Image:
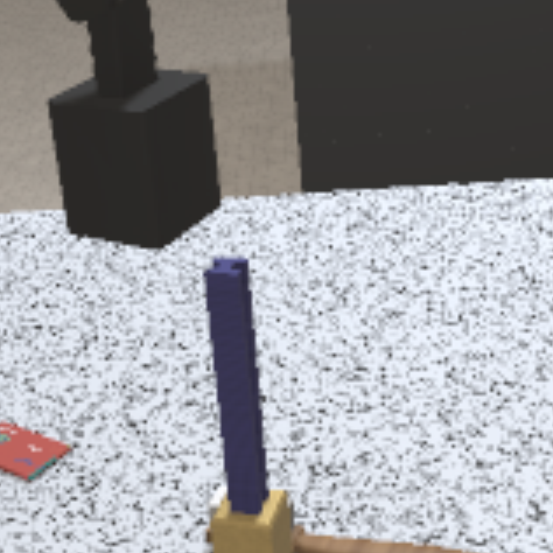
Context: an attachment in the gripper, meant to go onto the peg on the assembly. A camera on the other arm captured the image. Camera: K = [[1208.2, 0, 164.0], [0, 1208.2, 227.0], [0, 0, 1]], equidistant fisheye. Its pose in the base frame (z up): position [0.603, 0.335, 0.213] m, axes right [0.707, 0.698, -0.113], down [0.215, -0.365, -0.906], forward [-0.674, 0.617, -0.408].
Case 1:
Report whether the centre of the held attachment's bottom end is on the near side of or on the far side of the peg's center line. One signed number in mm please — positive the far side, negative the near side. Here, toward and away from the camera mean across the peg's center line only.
3.9

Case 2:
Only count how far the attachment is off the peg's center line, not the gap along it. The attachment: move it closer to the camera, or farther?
Closer

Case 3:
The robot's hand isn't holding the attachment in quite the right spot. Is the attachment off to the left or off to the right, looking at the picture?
It's off to the left.

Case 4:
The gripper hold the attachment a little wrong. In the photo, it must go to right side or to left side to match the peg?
Right side

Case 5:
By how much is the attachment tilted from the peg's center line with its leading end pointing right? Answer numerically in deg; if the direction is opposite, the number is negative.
0

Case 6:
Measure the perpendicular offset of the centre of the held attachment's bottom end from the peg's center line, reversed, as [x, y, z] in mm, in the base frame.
[10.2, 5.1, 0.0]

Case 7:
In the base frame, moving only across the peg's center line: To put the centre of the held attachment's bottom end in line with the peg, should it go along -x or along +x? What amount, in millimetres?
+x, 10.2 mm

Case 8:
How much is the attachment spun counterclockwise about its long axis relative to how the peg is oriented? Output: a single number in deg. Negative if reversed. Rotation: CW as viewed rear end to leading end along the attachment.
-14

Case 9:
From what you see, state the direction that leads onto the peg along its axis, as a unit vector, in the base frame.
[0.00, 0.00, -1.00]
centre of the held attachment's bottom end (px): (145, 219)
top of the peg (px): (225, 265)
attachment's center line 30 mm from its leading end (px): (119, 18)
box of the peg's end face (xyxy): [204, 256, 246, 274]
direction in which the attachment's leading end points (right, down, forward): [0.11, 0.91, 0.41]
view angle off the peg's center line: 64 degrees
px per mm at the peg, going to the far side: 3.1
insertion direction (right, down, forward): [0.11, 0.91, 0.41]
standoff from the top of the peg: 6.8 mm
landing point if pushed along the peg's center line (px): (150, 262)
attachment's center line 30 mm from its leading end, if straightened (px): (119, 18)
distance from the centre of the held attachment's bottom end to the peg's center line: 11.4 mm
